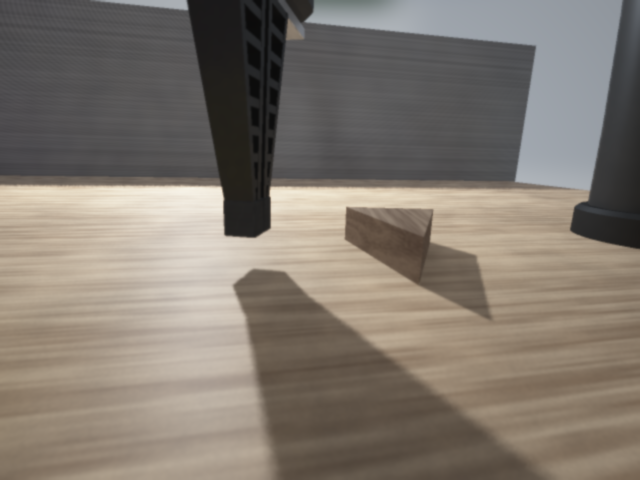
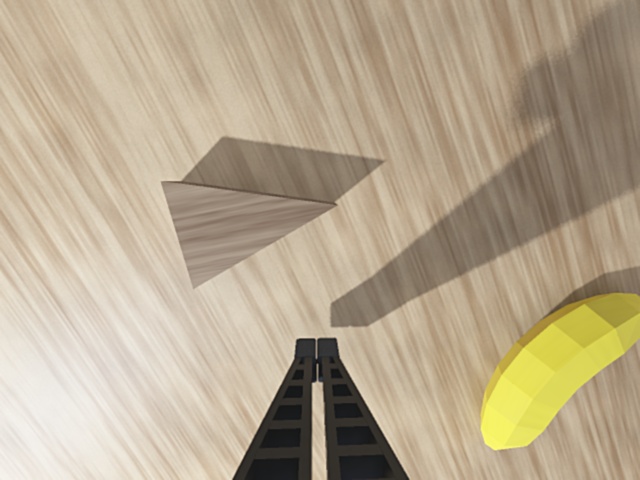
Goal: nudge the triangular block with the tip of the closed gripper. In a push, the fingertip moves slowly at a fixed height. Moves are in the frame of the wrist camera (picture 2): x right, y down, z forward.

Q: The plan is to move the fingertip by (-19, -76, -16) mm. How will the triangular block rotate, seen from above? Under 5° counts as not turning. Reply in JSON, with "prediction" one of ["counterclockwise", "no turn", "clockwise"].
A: {"prediction": "counterclockwise"}

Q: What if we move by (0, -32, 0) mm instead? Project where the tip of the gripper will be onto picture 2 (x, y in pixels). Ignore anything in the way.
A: (316, 288)
